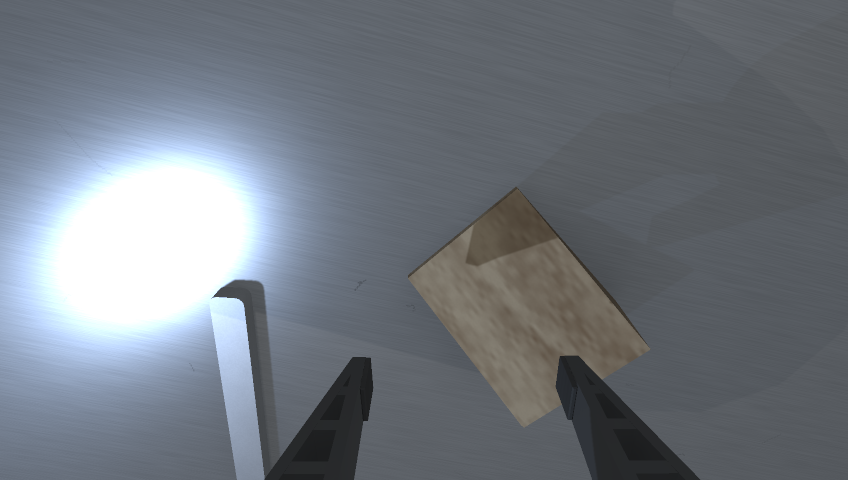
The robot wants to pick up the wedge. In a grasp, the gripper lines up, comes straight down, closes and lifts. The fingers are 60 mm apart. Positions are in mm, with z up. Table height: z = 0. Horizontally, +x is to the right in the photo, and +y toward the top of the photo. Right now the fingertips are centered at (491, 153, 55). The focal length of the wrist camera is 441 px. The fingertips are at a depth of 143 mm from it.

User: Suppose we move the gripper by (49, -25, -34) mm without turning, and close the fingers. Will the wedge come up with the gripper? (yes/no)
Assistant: no

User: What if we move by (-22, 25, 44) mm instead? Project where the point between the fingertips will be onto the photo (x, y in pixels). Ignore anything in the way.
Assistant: (377, 421)

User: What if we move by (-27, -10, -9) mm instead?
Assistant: (386, 376)
